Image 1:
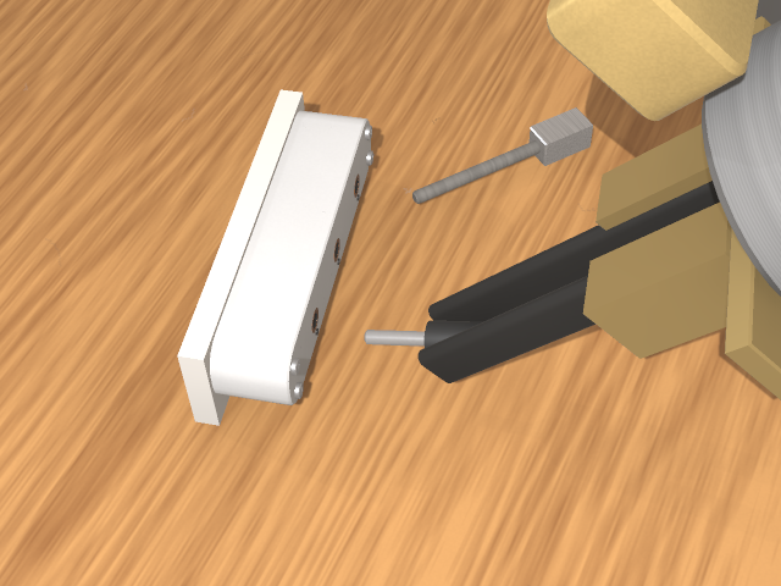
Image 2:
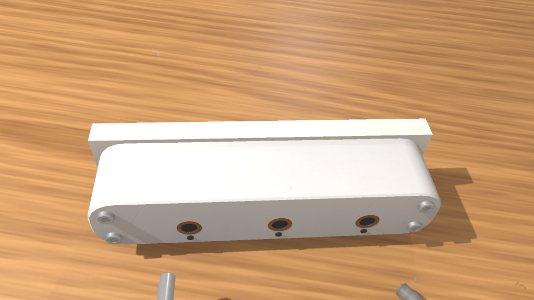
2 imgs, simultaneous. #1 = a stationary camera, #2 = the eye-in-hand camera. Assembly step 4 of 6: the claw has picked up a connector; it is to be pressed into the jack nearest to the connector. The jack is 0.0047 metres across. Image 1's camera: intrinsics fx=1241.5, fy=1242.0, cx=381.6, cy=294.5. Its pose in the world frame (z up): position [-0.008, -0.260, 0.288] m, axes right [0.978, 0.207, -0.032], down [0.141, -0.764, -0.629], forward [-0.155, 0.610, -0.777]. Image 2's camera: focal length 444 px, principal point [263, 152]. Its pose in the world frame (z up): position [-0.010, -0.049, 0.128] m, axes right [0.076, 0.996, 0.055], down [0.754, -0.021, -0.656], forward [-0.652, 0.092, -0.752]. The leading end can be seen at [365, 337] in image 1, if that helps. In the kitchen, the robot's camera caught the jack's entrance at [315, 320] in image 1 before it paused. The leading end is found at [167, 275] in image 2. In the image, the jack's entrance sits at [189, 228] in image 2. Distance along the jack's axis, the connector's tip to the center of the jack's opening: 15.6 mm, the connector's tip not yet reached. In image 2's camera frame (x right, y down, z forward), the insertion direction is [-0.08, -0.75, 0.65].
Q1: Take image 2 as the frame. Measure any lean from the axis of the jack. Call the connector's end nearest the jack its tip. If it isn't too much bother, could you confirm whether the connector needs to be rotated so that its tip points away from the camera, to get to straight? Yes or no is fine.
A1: No
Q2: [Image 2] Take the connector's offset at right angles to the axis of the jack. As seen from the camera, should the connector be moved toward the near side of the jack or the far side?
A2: far
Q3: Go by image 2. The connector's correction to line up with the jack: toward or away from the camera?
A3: Away
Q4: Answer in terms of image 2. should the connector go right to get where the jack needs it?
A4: yes
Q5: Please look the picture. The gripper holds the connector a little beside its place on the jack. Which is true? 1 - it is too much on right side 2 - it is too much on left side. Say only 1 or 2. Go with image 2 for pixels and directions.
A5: 2
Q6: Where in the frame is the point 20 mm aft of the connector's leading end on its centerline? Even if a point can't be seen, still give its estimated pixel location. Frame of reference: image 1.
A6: [436, 339]
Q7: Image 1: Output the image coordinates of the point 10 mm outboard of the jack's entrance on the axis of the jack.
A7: [350, 325]
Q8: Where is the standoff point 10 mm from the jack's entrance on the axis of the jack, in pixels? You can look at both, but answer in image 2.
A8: [188, 259]
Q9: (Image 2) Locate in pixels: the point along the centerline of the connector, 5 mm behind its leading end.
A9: [166, 292]
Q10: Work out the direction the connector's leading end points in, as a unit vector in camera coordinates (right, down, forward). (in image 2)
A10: [-0.08, -0.61, 0.79]
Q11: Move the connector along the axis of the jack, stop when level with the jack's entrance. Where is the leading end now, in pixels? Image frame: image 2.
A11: [171, 224]
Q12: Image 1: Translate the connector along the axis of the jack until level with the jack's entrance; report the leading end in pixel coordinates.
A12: [310, 328]
